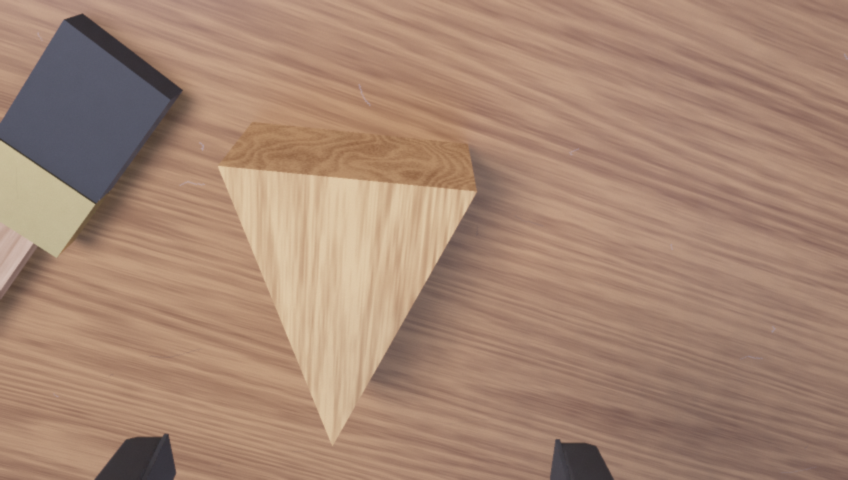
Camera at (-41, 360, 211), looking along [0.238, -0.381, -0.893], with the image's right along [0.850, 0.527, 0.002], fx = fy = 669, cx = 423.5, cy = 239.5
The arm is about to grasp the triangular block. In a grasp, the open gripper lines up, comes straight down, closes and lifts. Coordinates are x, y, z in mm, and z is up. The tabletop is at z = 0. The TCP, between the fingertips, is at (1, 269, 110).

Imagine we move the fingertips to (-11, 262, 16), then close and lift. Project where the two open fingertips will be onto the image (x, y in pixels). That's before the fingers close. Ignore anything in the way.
(228, 241) and (461, 245)

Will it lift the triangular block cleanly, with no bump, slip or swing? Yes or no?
Yes

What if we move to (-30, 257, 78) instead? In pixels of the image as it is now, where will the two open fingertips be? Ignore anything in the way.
(77, 334) and (394, 339)
